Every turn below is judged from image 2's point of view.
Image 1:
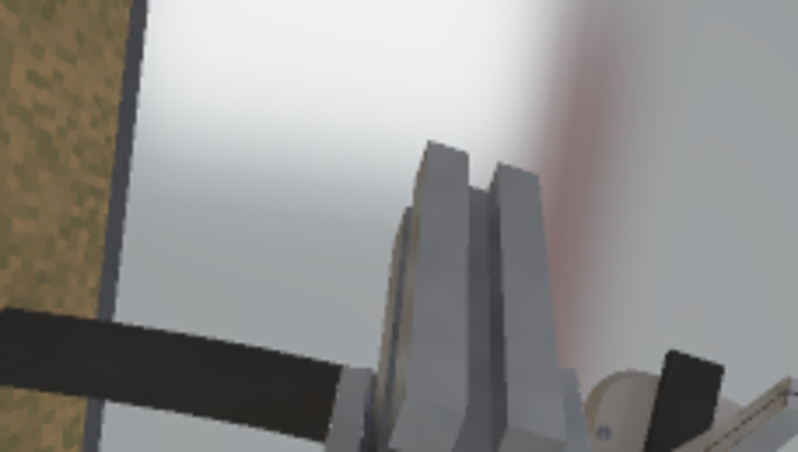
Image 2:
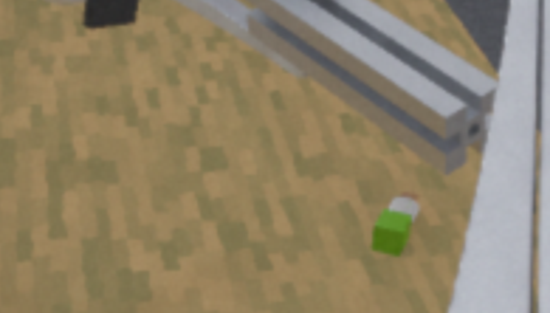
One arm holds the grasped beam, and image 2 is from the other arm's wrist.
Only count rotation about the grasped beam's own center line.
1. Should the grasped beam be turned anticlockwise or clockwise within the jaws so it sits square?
clockwise
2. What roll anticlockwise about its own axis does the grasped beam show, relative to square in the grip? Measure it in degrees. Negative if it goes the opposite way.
18
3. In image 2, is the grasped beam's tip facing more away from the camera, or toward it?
toward
